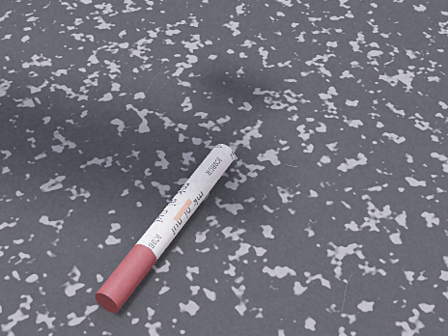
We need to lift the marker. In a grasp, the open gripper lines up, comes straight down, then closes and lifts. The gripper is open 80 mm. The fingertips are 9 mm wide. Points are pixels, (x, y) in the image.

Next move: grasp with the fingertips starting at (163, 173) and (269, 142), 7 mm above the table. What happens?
It slips out as the fingers close.
